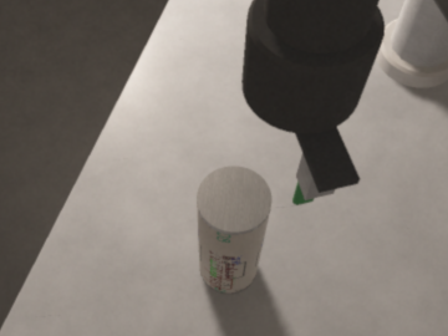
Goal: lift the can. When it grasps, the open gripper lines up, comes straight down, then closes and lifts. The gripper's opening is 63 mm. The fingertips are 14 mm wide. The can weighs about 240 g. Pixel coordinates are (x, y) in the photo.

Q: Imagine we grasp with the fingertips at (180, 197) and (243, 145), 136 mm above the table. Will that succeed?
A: No
